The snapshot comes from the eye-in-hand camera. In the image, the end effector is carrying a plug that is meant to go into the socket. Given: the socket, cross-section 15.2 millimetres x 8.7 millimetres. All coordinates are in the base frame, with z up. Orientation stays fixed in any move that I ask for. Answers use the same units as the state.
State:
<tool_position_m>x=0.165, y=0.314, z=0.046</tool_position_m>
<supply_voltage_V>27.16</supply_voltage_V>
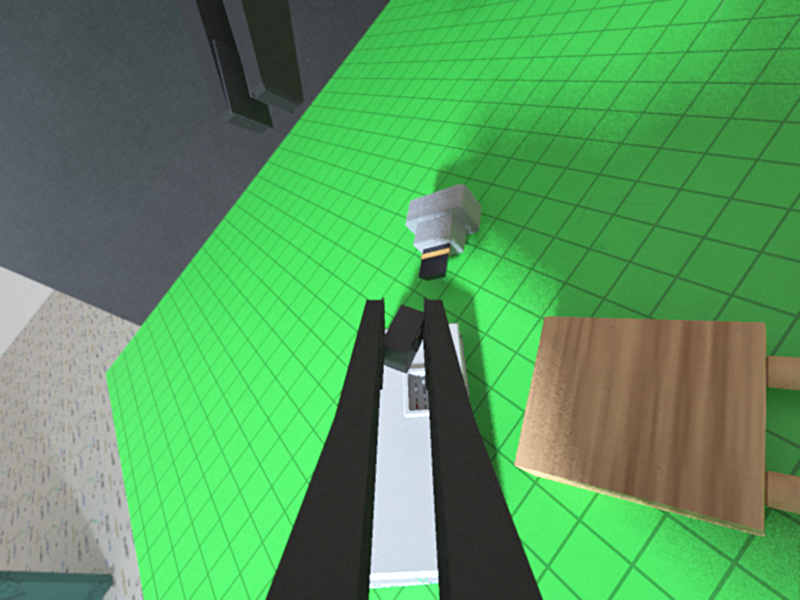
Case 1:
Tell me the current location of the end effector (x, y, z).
x=0.165, y=0.314, z=0.046
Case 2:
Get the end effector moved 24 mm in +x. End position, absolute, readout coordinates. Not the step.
x=0.189, y=0.314, z=0.046
